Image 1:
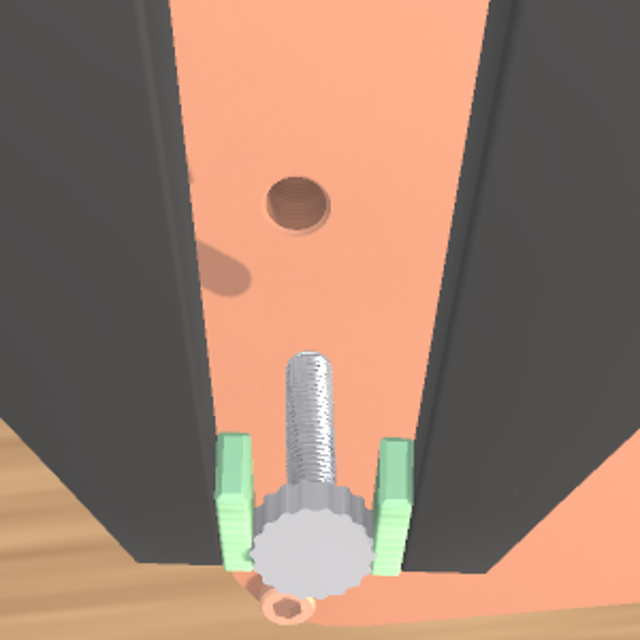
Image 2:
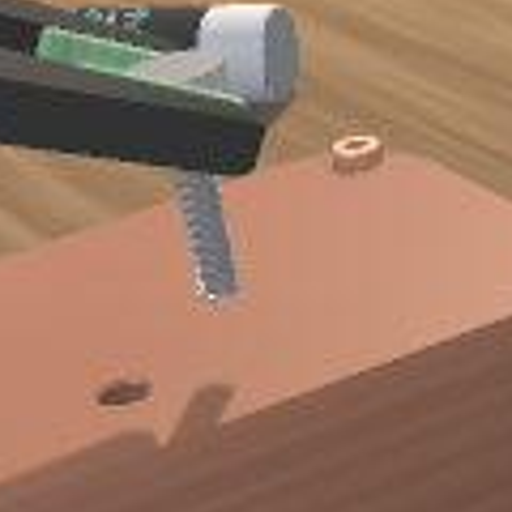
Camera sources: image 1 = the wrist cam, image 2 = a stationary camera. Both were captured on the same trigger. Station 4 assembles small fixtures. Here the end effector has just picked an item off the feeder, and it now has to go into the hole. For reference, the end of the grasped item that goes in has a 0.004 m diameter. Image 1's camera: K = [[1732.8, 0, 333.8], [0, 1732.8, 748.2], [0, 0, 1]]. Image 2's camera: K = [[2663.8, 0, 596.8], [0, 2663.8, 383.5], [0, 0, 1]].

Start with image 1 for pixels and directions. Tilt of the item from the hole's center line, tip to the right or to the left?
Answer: left
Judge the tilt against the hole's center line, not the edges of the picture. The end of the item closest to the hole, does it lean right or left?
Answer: It leans left.
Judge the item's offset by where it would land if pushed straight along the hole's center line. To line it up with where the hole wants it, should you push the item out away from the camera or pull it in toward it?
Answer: Pull in
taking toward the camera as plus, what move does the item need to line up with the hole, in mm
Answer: +11.2 mm
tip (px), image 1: [308, 368]
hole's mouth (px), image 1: [295, 206]
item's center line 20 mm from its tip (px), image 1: [312, 531]
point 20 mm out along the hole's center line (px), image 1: [290, 362]
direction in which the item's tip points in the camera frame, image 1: [-0.02, -0.77, 0.64]
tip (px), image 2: [220, 292]
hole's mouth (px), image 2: [123, 391]
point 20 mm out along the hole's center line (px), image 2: [82, 196]
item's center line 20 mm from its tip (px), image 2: [177, 94]
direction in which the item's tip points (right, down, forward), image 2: [0.13, 0.89, 0.43]
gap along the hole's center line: 6.6 mm
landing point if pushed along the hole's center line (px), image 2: [231, 354]
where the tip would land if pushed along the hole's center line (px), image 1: [310, 319]
